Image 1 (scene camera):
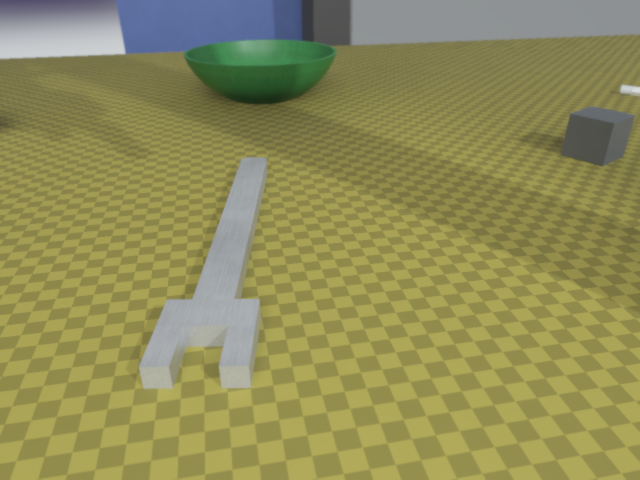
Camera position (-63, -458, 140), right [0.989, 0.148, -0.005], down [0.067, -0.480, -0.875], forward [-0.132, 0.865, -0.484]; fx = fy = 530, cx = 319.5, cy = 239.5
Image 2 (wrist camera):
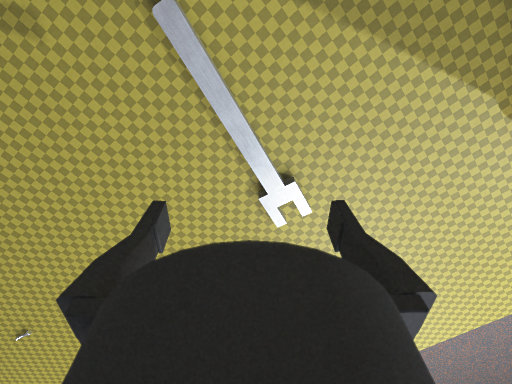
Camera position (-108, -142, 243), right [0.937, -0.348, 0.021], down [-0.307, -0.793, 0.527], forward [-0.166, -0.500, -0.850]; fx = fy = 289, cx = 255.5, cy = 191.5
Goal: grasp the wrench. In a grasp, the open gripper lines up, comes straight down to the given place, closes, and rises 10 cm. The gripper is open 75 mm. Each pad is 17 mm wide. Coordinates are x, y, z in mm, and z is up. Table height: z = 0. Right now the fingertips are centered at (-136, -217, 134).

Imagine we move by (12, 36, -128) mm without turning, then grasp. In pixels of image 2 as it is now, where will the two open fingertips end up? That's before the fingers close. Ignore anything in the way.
(198, 77) and (294, 77)

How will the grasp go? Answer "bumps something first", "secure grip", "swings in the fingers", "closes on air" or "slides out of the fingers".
bumps something first

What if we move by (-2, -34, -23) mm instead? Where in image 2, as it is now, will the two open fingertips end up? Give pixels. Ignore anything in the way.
(203, 237) and (329, 236)

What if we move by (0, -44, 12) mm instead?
(206, 294) and (353, 292)
